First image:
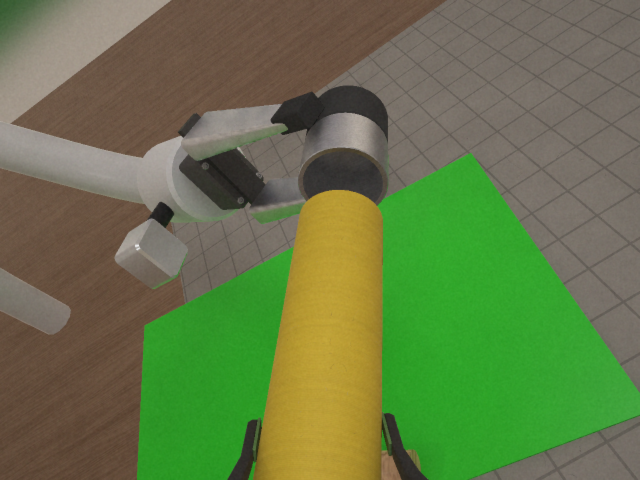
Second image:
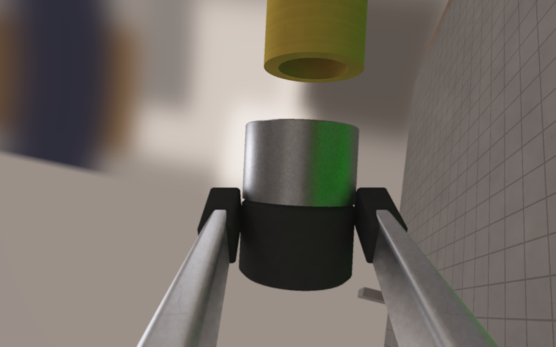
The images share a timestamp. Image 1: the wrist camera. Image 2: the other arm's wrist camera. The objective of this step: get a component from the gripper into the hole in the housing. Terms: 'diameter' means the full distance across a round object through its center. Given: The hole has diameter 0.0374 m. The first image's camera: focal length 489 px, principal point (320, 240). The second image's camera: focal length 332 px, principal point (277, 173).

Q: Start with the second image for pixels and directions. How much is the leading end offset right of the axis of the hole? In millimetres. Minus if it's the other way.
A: 3.2

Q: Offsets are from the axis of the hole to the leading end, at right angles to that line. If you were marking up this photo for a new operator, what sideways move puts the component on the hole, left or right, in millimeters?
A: Left, 3.2 mm

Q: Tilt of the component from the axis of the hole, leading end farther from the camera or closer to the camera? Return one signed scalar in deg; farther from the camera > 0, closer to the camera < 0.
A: 0

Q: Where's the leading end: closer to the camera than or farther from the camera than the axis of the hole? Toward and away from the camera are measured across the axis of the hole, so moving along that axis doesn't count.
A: Closer
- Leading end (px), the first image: (340, 221)
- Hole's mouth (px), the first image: (342, 184)
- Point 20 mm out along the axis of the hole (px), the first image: (339, 213)
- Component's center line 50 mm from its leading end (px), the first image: (332, 316)
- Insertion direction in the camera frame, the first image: [0.09, -0.72, 0.69]
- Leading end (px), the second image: (313, 69)
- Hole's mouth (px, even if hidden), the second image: (301, 127)
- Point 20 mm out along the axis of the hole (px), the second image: (304, 74)
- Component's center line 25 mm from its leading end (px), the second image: (316, 2)
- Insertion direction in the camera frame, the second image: [-0.05, 1.00, 0.01]
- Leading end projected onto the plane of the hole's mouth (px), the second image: (310, 127)
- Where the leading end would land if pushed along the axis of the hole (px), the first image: (343, 190)

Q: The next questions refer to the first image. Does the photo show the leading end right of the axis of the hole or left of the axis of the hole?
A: Right

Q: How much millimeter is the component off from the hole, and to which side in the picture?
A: 0.7 mm to the right

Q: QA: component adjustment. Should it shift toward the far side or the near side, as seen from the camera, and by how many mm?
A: Near side, 3.3 mm

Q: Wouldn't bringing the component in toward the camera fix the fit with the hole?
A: Yes
